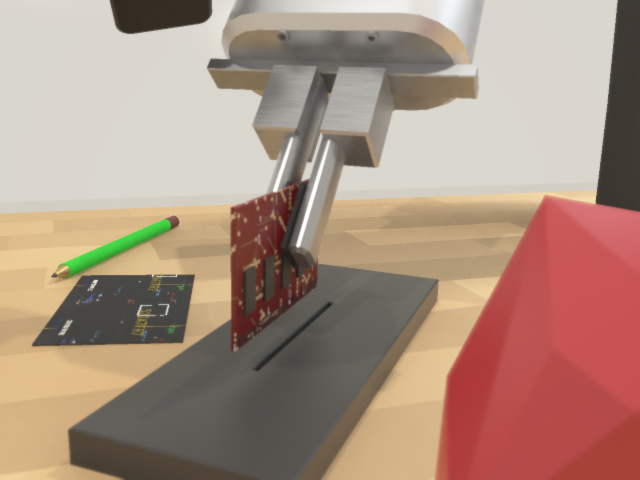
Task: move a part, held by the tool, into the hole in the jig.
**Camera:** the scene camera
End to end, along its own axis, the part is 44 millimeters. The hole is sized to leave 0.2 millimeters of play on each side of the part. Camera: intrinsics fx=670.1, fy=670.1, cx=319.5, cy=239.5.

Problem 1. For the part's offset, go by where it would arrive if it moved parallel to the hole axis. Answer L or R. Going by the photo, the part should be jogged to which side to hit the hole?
R

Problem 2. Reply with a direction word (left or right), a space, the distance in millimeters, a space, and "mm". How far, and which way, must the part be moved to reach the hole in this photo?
right 6.4 mm

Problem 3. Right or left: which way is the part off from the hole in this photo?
It's off to the left.

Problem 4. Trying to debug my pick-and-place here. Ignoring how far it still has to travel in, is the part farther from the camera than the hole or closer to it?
Closer
